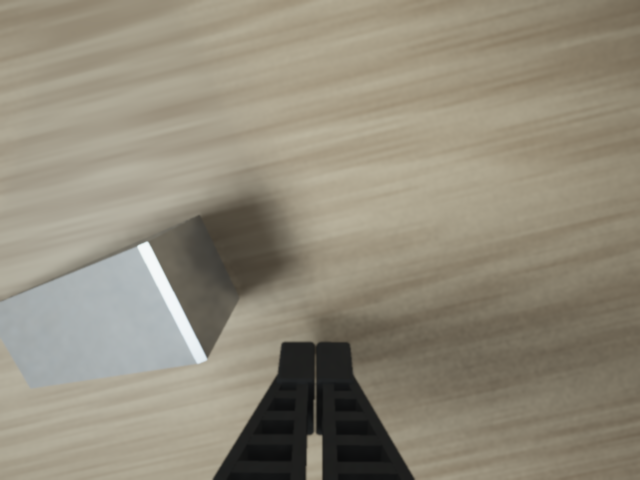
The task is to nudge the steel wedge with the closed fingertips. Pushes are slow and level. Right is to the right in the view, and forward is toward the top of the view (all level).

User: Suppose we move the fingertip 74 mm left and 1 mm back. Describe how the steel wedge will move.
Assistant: It slides, and turns clockwise by about 15° (seen from above).

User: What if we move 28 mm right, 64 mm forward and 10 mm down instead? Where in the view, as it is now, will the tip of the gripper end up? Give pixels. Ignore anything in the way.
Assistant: [431, 102]

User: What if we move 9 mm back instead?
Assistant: [315, 400]
